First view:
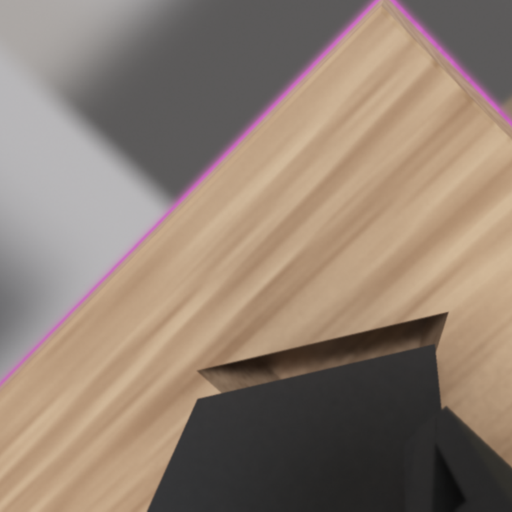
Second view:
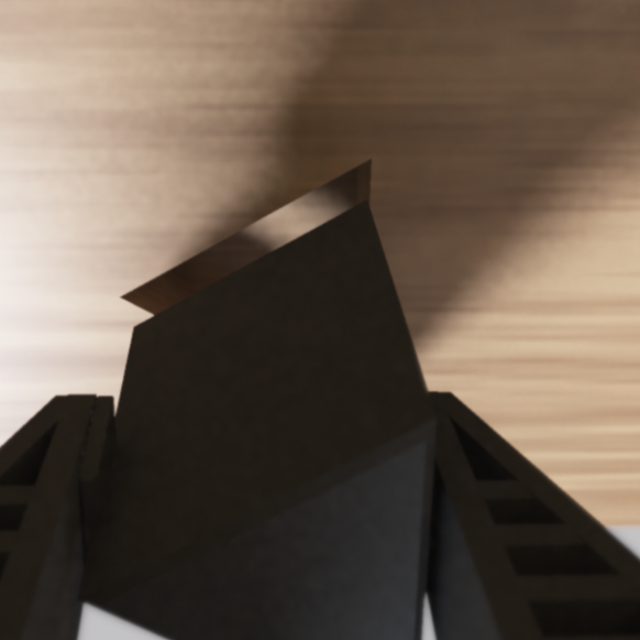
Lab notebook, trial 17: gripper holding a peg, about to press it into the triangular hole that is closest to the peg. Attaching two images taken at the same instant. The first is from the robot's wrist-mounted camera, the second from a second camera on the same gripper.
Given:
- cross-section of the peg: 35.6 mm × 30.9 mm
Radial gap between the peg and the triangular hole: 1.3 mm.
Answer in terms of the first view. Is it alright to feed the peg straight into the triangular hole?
Yes. It's lined up and straight, so guide it straight in.
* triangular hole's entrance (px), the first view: (340, 408)
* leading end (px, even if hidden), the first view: (334, 430)
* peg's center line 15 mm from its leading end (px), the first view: (326, 489)
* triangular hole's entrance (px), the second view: (284, 296)
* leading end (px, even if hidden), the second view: (286, 323)
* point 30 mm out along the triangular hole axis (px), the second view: (293, 393)
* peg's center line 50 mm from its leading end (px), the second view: (304, 531)
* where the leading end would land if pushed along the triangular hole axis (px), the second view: (284, 301)
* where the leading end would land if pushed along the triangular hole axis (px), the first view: (337, 405)
